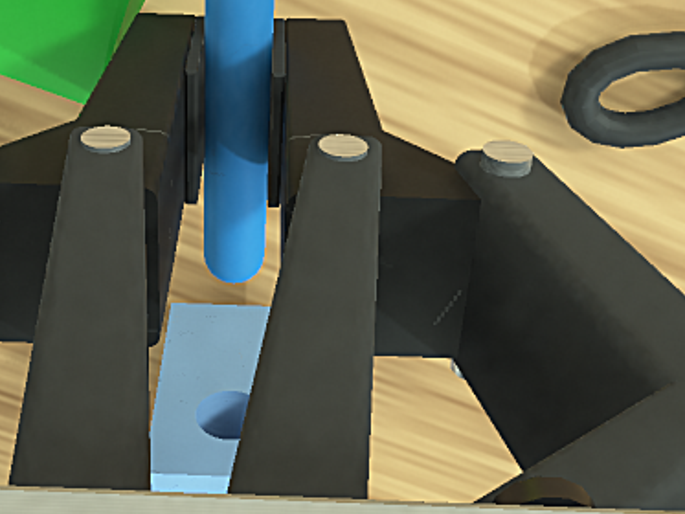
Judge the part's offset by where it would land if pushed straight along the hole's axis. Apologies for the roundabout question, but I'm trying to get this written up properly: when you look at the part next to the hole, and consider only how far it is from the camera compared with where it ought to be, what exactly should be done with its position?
Move it closer to the camera

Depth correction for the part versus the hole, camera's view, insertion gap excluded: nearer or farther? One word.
nearer

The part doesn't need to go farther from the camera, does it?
No, it doesn't.
